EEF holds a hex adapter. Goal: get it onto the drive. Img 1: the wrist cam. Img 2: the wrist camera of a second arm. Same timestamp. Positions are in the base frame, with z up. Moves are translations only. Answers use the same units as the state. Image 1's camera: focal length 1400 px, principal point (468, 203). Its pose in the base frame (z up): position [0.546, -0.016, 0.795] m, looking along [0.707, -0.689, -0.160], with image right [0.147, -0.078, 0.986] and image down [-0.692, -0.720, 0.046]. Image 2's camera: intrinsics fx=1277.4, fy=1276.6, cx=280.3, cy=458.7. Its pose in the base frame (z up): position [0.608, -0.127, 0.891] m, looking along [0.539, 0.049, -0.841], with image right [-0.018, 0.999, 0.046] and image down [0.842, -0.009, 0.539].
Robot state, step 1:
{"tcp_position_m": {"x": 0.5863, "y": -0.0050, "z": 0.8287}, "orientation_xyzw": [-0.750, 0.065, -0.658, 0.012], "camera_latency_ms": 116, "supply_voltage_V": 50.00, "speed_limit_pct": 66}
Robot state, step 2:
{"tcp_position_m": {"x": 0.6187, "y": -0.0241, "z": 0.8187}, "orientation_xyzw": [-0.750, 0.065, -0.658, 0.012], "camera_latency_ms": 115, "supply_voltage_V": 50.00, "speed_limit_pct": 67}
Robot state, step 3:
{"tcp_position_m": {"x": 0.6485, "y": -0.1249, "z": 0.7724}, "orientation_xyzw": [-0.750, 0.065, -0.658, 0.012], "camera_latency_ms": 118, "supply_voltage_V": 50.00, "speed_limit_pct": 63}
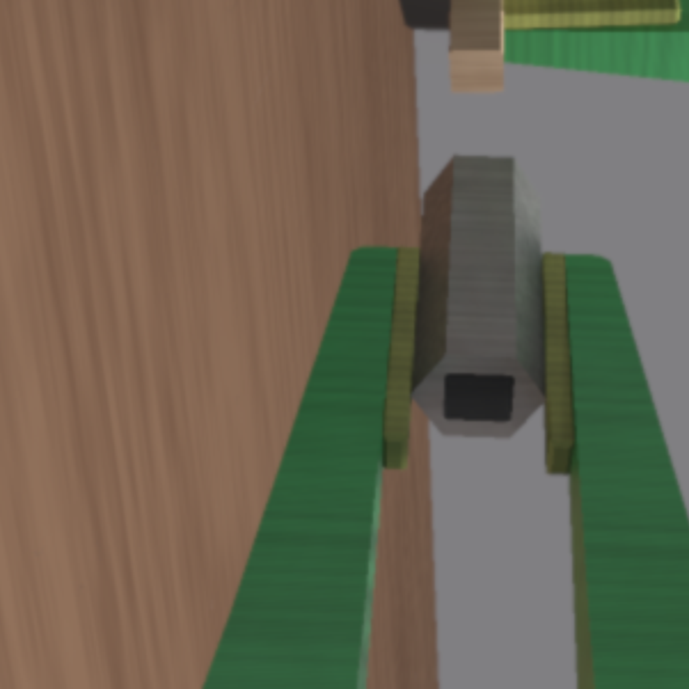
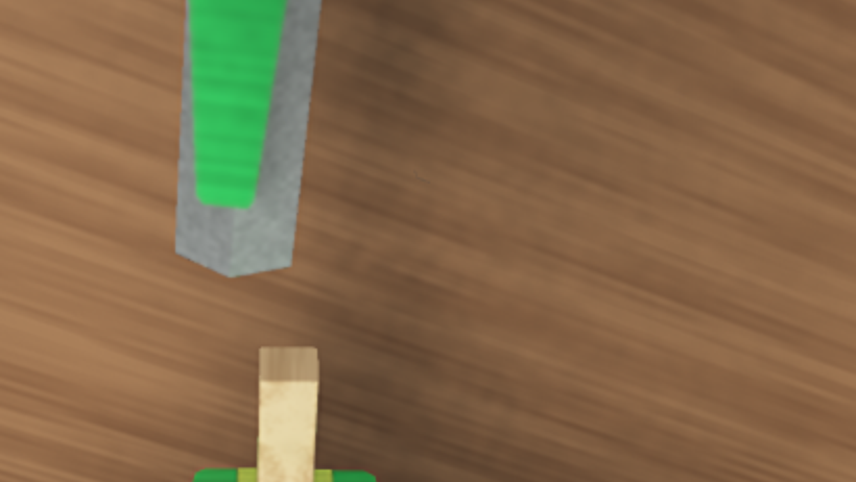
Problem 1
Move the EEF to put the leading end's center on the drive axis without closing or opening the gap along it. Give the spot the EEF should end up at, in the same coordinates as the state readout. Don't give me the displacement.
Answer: {"x": 0.6485, "y": -0.1191, "z": 0.7722}
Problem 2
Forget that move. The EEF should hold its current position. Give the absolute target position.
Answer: {"x": 0.6485, "y": -0.1249, "z": 0.7724}
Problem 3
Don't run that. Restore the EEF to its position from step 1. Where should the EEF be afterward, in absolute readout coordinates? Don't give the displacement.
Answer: {"x": 0.5863, "y": -0.0050, "z": 0.8287}
